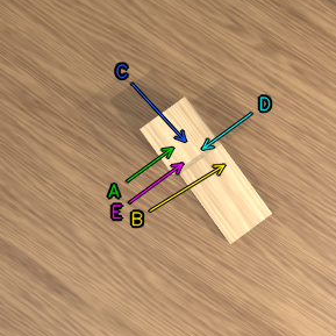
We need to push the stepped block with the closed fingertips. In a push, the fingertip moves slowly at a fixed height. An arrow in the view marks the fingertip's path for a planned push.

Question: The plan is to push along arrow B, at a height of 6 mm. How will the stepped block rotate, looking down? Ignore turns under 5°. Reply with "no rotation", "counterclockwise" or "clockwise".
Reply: counterclockwise
